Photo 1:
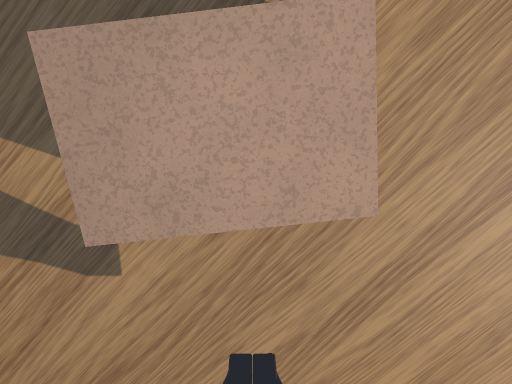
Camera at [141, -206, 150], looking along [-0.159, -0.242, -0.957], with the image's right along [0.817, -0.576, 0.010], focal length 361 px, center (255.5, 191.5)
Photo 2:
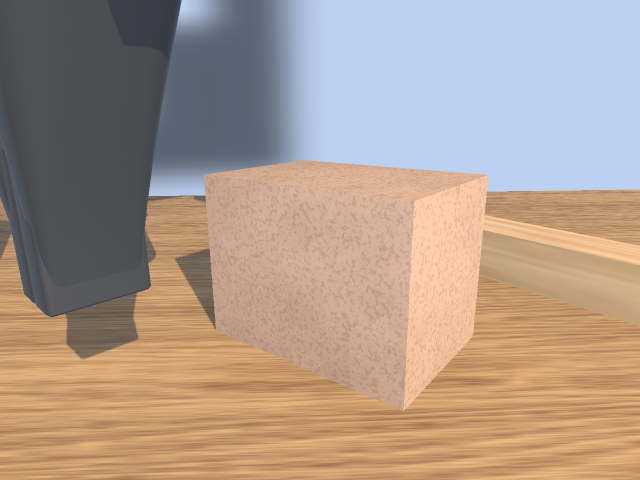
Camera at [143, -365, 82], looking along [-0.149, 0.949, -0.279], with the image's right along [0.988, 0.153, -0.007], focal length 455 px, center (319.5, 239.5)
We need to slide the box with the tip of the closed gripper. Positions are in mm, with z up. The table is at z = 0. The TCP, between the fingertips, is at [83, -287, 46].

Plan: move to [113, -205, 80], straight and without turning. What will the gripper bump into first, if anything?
Nothing
